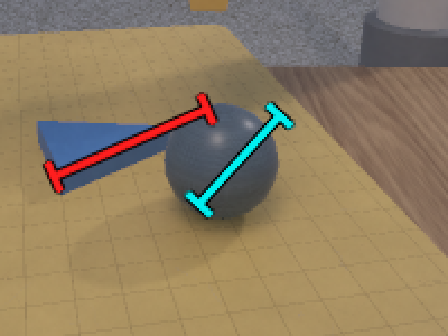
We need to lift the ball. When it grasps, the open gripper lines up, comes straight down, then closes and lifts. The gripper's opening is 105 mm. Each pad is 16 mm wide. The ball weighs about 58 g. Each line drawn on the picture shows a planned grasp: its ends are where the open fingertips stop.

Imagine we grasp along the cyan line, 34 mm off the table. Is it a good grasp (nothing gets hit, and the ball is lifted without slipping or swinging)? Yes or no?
Yes
